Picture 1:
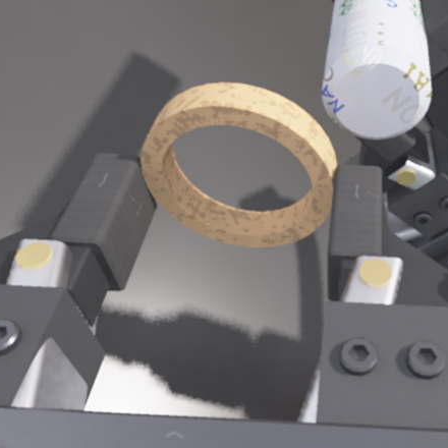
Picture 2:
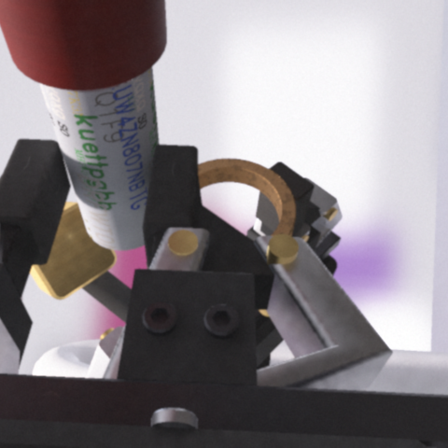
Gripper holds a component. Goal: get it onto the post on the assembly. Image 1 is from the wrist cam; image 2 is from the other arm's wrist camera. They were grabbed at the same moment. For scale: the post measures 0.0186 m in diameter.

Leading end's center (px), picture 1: (245, 161)
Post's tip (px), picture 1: (376, 102)
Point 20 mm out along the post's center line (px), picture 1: (374, 182)
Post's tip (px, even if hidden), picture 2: (126, 221)
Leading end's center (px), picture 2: (229, 206)
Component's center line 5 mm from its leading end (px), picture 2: (229, 218)
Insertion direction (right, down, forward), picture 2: [0.01, -0.59, -0.81]
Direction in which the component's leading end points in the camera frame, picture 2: [-0.02, -0.58, -0.82]
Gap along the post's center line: 3.2 mm
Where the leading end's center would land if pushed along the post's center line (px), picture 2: (230, 198)
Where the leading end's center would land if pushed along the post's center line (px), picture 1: (248, 150)
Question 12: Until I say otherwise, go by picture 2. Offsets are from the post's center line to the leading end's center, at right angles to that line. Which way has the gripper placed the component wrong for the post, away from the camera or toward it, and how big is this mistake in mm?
Away from the camera, 5.5 mm.
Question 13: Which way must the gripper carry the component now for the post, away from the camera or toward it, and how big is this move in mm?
Toward the camera, 5.5 mm.
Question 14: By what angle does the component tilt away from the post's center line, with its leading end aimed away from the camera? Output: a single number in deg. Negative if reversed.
0
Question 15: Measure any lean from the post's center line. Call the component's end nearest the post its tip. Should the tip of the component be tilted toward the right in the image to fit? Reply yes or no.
yes
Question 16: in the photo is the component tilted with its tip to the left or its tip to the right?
left
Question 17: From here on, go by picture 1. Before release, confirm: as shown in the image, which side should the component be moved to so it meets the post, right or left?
Right
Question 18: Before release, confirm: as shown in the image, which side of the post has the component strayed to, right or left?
Left
